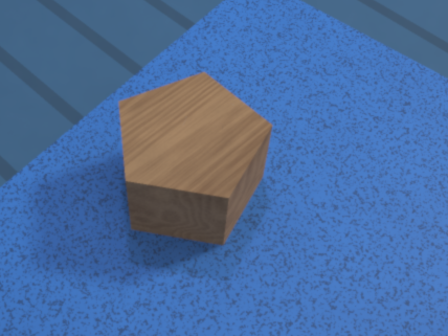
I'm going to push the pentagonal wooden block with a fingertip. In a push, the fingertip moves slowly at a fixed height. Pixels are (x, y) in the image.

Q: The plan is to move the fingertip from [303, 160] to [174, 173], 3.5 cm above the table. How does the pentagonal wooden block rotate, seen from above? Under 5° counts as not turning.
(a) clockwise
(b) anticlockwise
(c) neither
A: a
